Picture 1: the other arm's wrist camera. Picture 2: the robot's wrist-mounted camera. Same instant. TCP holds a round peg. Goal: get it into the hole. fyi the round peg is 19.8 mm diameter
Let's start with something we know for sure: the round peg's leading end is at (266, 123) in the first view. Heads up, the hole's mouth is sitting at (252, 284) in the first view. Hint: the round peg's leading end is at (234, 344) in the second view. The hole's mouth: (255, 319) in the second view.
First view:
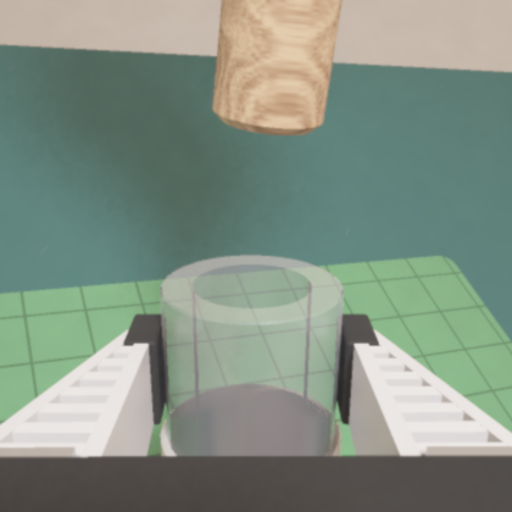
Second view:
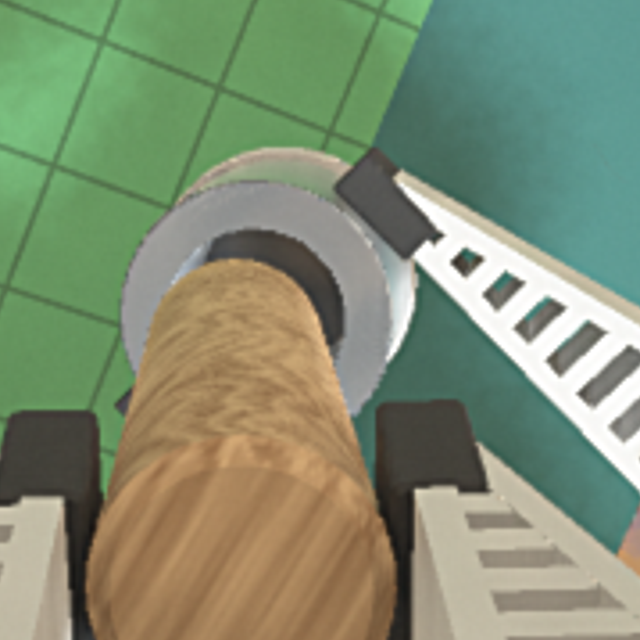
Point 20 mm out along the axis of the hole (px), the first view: (252, 184)
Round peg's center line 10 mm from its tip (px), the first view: (273, 65)
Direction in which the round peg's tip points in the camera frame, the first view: [-0.12, 0.88, 0.46]
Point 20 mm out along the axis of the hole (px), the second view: (235, 346)
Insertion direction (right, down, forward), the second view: [0.13, -0.18, 0.97]
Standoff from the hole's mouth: 31.0 mm
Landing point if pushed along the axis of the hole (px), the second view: (265, 302)
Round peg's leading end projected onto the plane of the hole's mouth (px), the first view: (264, 283)

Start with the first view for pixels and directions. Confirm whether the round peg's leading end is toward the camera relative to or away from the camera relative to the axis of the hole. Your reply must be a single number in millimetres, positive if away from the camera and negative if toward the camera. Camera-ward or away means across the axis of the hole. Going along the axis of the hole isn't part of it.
0.6

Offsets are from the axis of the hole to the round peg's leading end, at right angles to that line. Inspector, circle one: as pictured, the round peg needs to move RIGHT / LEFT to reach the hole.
Left

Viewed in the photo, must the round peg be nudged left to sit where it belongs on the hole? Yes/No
Yes

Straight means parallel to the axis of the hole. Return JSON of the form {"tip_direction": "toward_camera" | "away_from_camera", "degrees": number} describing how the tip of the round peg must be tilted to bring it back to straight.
{"tip_direction": "toward_camera", "degrees": 5}

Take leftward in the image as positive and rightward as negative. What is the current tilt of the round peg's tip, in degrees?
6°
